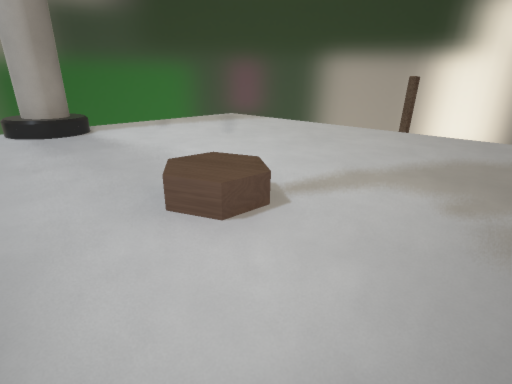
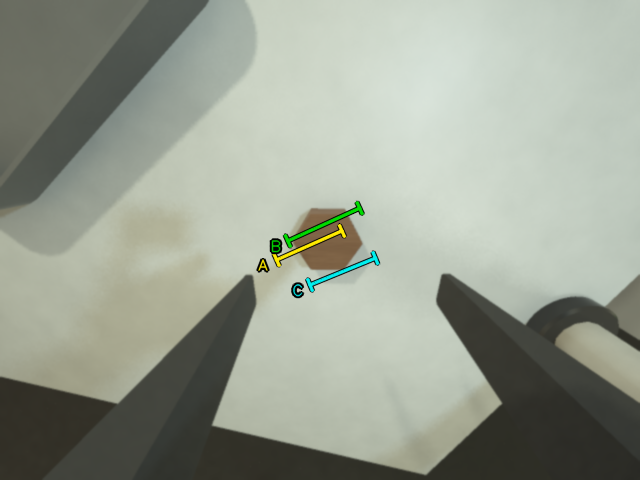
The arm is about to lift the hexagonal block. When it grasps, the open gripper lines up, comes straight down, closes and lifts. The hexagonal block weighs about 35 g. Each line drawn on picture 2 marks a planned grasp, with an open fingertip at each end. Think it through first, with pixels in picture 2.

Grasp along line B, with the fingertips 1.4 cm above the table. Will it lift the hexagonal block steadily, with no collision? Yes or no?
Open fingertips: (287, 240) and (359, 208)
Way in: clear.
The fingers overlap it by 0.7 cm from their tips.
Width at the pads: 5.8 cm
Once gripped, the pads press on it head-on.
Weight: about 35 g
Center of mass: (327, 239), 1.7 cm horizontally from the middle of where it's gripped
The pads can hold that.
Answer: Yes
